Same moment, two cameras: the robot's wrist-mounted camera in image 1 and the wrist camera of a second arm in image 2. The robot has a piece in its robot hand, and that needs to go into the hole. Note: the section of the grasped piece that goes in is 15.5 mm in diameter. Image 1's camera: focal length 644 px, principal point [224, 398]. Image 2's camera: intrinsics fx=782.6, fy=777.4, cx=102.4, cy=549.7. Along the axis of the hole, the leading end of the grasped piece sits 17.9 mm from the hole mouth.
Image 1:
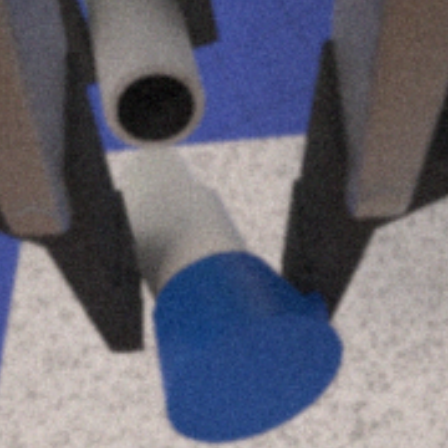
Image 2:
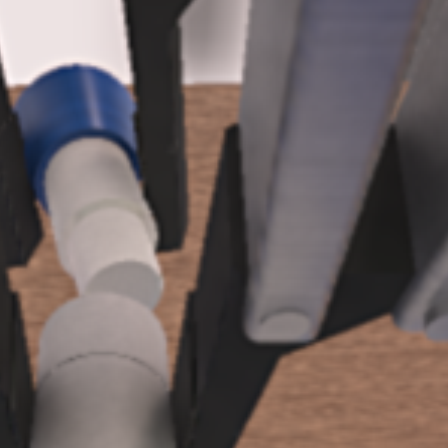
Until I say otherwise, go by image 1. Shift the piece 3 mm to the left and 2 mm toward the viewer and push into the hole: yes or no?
No. That move goes the wrong way. Tilt the piece's back end 10° to the left and 9° away from the viewer, pivoting on its tip. Shift the piece 3 mm to the right and 2 mm toward the viewer. Then guide it straight in.
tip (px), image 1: [153, 182]
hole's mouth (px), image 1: [155, 109]
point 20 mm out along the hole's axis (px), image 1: [171, 180]
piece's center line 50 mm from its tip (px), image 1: [246, 365]
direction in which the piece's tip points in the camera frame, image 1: [-0.35, -0.75, 0.56]
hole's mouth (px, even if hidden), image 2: [102, 347]
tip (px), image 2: [123, 294]
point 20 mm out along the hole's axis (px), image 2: [102, 282]
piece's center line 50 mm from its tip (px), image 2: [76, 143]
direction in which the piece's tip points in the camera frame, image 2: [0.19, 0.83, -0.52]
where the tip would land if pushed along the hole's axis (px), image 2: [124, 353]
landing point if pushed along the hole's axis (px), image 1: [140, 119]

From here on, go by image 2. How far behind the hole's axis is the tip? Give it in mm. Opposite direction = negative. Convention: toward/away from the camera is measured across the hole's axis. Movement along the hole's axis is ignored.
1
